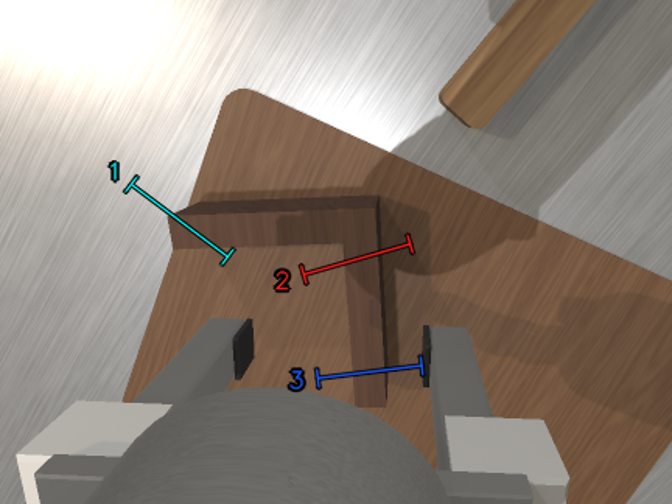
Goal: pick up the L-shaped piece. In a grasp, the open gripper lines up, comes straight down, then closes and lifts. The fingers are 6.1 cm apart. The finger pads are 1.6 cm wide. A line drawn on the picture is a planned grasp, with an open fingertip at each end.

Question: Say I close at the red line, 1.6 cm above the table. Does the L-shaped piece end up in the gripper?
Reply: Yes
